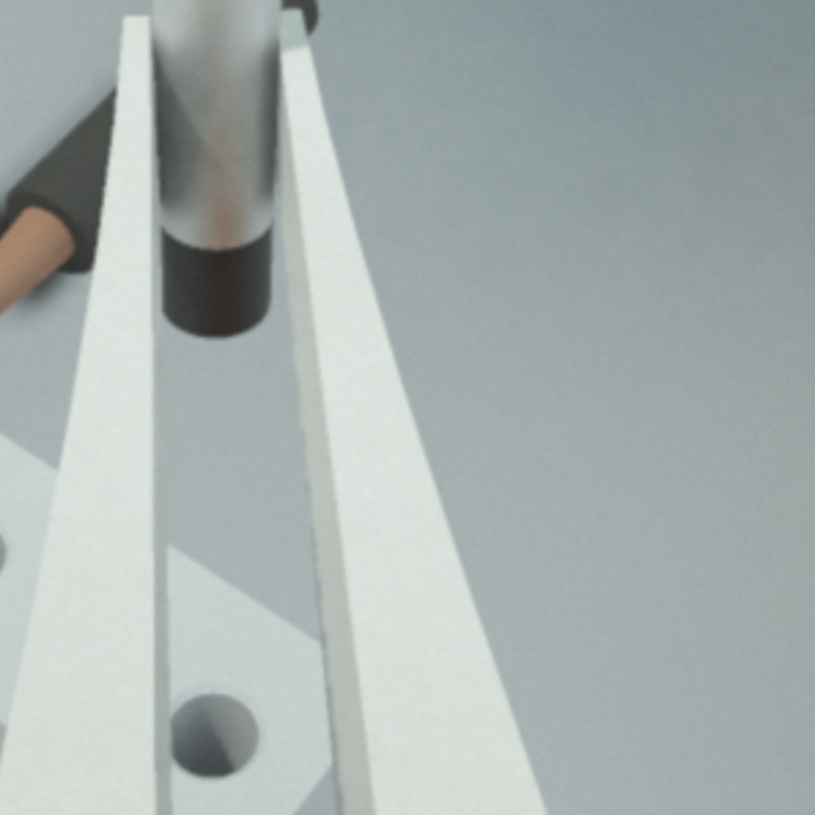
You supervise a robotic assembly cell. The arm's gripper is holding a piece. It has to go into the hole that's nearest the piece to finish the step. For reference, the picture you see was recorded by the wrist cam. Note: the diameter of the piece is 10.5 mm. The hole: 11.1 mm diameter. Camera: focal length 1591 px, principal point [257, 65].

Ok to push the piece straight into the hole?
Yes. It's lined up and straight, so push it straight in.
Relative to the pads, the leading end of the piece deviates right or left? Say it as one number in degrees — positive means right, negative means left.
-2
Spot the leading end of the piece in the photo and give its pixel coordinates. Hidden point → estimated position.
[215, 301]
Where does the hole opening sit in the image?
[212, 730]
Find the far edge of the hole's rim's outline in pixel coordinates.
[213, 689]
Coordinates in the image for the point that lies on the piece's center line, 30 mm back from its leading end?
[217, 39]
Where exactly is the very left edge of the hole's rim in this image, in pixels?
[166, 730]
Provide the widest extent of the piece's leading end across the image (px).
107 px
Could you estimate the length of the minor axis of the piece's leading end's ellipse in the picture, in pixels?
75 px
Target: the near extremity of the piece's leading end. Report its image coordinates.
[215, 340]
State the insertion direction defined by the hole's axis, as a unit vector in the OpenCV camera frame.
[-0.02, 0.82, 0.58]
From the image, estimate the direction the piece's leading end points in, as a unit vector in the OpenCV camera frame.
[-0.02, 0.81, 0.58]
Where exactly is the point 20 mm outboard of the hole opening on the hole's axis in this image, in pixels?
[213, 627]
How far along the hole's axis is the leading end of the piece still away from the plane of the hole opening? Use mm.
70 mm
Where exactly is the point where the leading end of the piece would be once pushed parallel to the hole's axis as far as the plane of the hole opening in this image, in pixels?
[213, 730]
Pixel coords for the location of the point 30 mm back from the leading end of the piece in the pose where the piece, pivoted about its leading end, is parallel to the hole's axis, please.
[216, 38]
